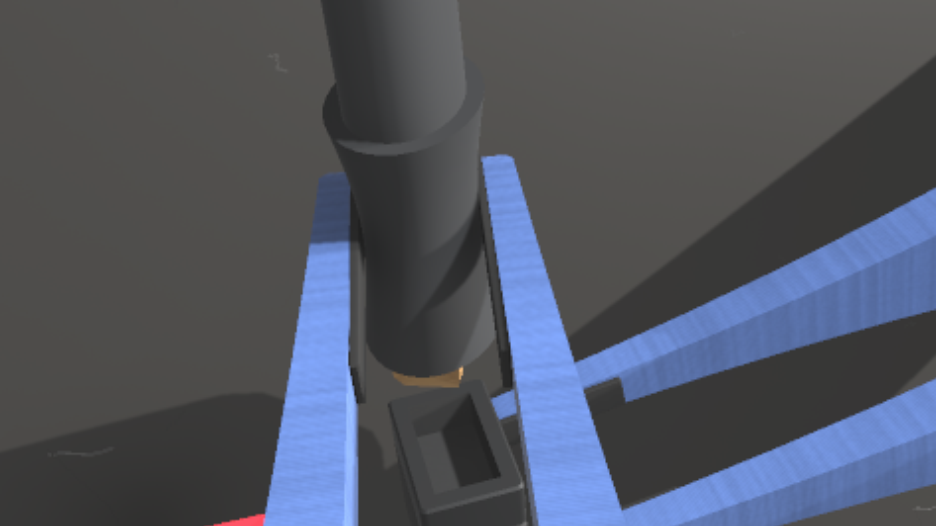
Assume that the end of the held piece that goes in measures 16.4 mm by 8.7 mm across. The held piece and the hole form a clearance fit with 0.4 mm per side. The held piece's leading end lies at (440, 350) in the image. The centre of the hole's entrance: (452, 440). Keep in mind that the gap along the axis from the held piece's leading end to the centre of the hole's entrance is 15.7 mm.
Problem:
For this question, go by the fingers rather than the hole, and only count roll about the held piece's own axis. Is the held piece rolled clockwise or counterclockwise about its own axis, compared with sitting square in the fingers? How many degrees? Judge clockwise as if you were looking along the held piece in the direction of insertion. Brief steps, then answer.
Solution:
Across its tip, its midline runs from (414, 350) to (466, 351)
Square in the fingers, that would run from (413, 354) to (466, 347)
So it's rolled about 13° clockwise
Final answer: clockwise, 13 degrees
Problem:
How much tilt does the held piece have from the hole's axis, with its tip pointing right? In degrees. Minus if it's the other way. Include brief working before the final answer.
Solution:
Tip at (440, 350)
50 mm back along its center line: (392, 12)
If it were straight, that would be at (395, 12)
The difference has a component of 3.1 px left
At about 9.32 px/mm, that's 3.1 / 9.32 = 0.3 mm
Its back end leans asin(0.3 / 50) = 0° that way
Final answer: 0
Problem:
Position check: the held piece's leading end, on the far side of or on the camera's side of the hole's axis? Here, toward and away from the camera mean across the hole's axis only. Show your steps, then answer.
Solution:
Tip at (440, 350), hole at (452, 440)
Gap along the axis ≈ 15.7 mm
Pushed straight in, it lands at (450, 431)
Its miss has a component of 10.1 px away from the camera
Scale that way ≈ 5.19 px/mm
Offset = 10.1 / 5.19 = 1.9 mm
Final answer: far side
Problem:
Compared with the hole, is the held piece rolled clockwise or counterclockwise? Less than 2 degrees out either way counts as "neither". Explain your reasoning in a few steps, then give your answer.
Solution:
Across its tip, its midline runs from (414, 350) to (466, 351)
Matched to the hole, that would run from (414, 357) to (465, 344)
So it's rolled about 23° clockwise
Final answer: clockwise
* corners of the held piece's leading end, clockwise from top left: (422, 316), (473, 318), (458, 387), (404, 385)
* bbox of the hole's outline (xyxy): [407, 392, 501, 494]
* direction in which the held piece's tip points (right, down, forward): [0.08, 0.77, 0.63]
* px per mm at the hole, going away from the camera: 5.2
